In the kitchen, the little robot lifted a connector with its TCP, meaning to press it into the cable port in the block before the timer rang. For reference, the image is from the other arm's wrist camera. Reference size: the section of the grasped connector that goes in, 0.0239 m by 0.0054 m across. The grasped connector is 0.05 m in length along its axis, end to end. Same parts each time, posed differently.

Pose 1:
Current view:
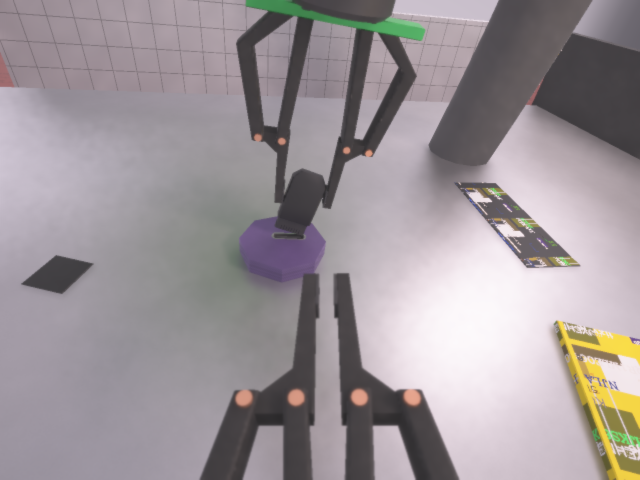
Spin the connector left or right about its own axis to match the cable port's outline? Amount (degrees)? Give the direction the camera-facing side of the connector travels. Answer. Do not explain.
0 deg
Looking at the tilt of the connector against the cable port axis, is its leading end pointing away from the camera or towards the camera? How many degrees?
9 deg towards
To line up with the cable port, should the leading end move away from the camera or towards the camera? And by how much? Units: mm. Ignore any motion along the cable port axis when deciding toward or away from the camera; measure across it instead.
2 mm towards
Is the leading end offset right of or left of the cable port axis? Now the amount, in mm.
0 mm
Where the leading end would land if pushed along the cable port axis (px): [288, 234]
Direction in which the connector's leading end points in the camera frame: [-0.38, 0.81, 0.45]

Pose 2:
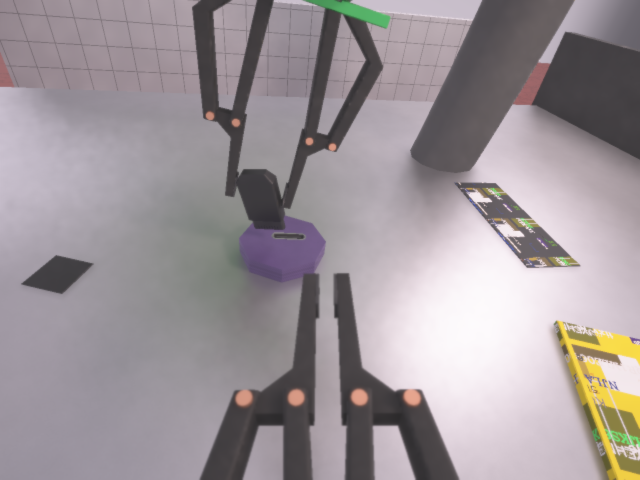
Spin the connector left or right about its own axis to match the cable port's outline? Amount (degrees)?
14 deg right
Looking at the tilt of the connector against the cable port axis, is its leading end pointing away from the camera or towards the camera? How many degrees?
6 deg away
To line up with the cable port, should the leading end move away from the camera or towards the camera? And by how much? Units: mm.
6 mm away
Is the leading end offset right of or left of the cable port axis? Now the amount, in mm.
15 mm left
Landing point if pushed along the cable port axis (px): [269, 239]
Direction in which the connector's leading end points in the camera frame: [0.11, 0.70, 0.71]

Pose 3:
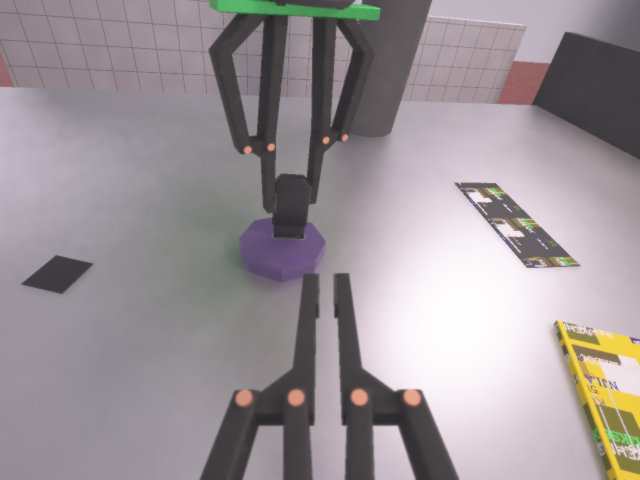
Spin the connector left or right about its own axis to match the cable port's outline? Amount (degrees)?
0 deg
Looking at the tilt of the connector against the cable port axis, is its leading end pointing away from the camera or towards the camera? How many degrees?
0 deg
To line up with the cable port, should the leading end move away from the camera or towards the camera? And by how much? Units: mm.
0 mm
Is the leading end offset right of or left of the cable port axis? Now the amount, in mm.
0 mm
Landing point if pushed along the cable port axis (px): [288, 236]
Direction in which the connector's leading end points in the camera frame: [-0.10, 0.78, 0.62]

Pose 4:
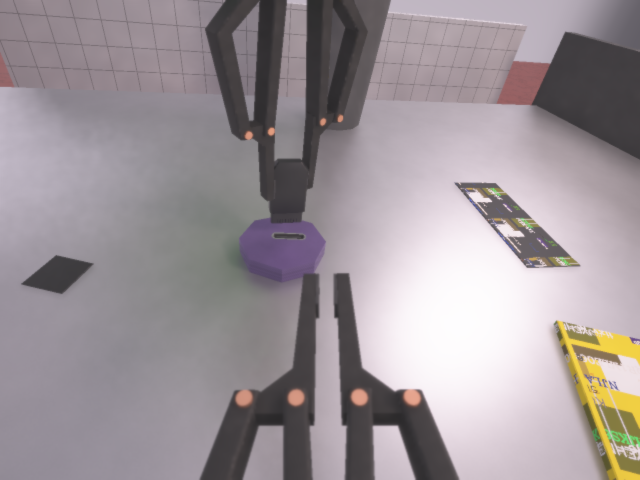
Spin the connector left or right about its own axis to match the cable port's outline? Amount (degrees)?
10 deg left
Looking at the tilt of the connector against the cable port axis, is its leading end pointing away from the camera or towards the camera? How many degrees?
2 deg towards
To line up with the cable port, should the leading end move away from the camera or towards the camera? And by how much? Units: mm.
1 mm towards
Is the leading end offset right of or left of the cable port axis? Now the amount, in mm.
3 mm left
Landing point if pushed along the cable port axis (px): [285, 235]
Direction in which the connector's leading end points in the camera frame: [-0.10, 0.80, 0.59]

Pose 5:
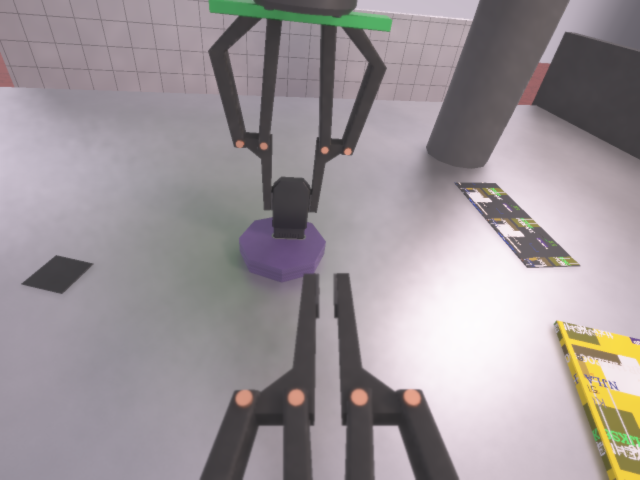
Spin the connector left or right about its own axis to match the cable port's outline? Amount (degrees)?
0 deg
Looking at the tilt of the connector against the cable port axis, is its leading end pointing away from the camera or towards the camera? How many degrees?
0 deg
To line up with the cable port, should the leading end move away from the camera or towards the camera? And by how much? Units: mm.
0 mm
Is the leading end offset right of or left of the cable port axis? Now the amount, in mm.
0 mm
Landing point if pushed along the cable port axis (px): [288, 236]
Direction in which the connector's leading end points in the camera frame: [-0.10, 0.78, 0.62]

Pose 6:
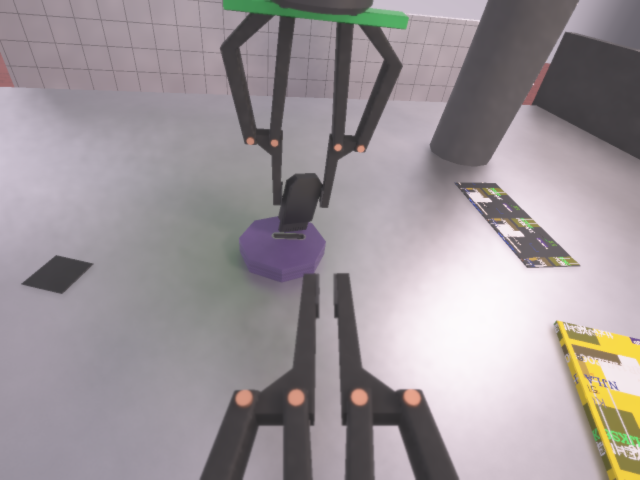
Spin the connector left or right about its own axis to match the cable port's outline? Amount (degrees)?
23 deg left
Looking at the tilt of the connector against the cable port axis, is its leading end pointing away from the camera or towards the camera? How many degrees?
3 deg away
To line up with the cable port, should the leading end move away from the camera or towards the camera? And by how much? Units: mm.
5 mm towards
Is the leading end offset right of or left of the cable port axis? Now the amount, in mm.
3 mm right
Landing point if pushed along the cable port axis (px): [292, 232]
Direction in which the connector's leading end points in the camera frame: [-0.25, 0.73, 0.64]

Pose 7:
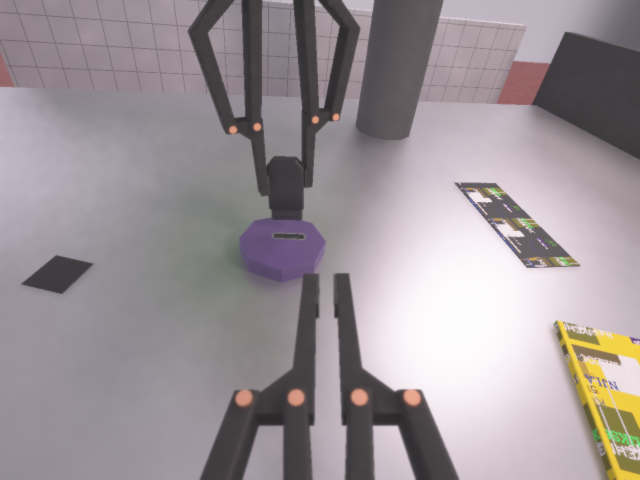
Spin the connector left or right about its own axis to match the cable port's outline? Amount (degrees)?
4 deg right
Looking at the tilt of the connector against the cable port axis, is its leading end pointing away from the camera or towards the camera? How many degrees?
2 deg towards
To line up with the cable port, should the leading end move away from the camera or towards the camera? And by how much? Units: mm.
7 mm towards
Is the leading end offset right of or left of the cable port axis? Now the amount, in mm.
2 mm left
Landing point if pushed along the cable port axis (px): [286, 230]
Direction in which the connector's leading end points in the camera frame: [-0.02, 0.80, 0.59]

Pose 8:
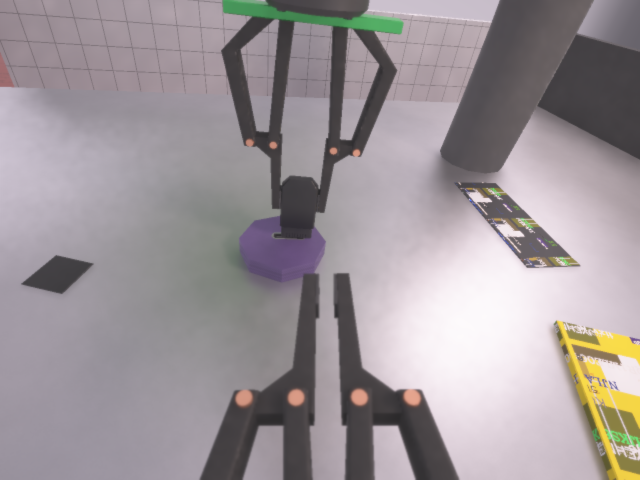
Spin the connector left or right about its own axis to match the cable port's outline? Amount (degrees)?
3 deg right
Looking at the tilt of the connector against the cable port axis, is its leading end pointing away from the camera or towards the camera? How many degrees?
3 deg towards
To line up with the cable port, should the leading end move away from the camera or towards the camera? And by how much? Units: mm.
1 mm towards
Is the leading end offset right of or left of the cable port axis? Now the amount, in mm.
6 mm right
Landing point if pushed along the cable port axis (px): [296, 236]
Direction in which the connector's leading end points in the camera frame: [-0.11, 0.81, 0.58]
